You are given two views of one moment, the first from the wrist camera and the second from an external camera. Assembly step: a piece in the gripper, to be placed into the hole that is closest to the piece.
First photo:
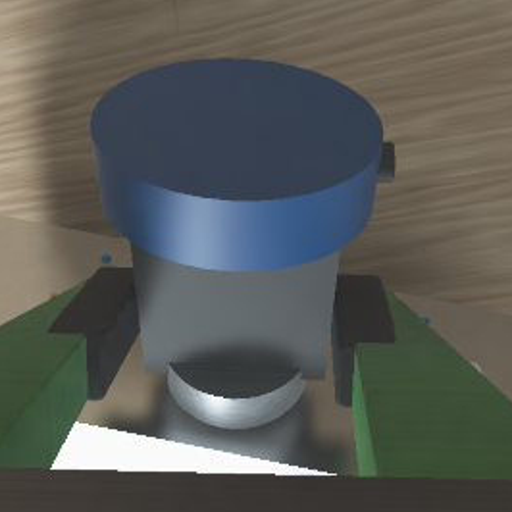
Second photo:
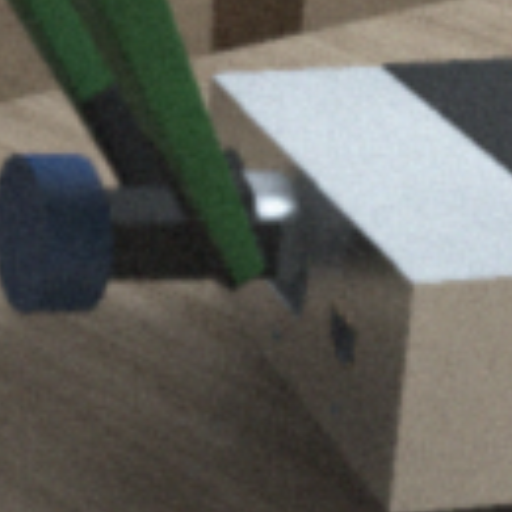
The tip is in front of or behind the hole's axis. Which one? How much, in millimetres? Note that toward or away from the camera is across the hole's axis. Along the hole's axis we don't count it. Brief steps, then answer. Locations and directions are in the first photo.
The first photo: tip at (237, 372), hole at (247, 348)
The second photo: tip at (279, 232), hole at (283, 266)
Let g be the gap along the axis, d the offset away from the first photo's camera, and s the offset to the right in the first photo
s ≈ -1.3 mm
In the first photo it looks -4.4 mm out along the axis: 0.68 g + 0.74 d = -4.4
In the second photo it looks -6.7 mm across the axis (down is positive): 0.96 d - 0.29 s = -6.7
Solving: g = 1.6 mm, d = -7.4 mm
Final answer: In front, 7.4 mm

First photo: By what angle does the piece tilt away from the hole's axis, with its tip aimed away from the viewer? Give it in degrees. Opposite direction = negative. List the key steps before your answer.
If it were straight, the piece would be seen about 41° from end-on
It's seen about 37° from end-on
Its rear end leans 41 - 37 = 4° toward the viewer, so its tip points away from the viewer
Final answer: 4

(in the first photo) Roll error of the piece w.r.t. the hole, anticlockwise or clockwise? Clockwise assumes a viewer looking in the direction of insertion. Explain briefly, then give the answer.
Across its tip, its midline runs from (170, 369) to (303, 375)
Matched to the hole, that would run from (172, 361) to (302, 383)
So it's rolled about 9° anticlockwise
Final answer: Anticlockwise

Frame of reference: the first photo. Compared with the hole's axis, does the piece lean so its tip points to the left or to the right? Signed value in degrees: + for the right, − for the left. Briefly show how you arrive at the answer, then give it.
Tip at (237, 372)
50 mm back along its center line: (238, 150)
If it were straight, that would be at (258, 135)
The difference has a component of 17.5 px to the left
At about 7.3 px/mm, that's 17.5 / 7.3 = 2.4 mm
Its rear end leans asin(2.4 / 50) = 3° that way, so its tip points to the right
Final answer: 3
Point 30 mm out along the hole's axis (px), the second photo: (141, 276)
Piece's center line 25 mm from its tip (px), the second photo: (162, 232)
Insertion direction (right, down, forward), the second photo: [0.97, -0.05, 0.22]
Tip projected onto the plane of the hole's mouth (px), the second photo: (286, 232)
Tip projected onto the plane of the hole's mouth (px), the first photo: (237, 378)
